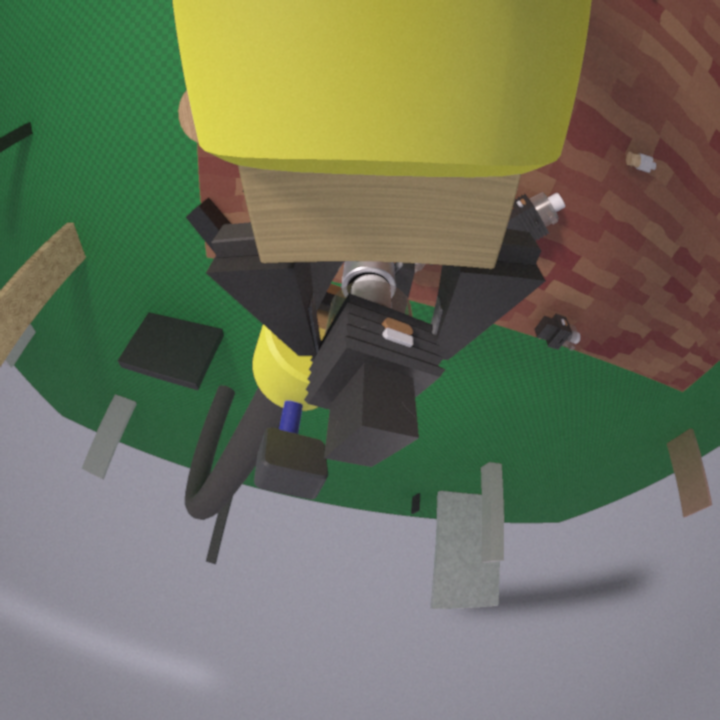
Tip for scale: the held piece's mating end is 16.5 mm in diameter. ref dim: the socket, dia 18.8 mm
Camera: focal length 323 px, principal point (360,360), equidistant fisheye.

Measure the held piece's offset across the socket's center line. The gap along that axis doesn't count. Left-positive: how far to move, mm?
1 mm
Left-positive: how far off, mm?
-1 mm
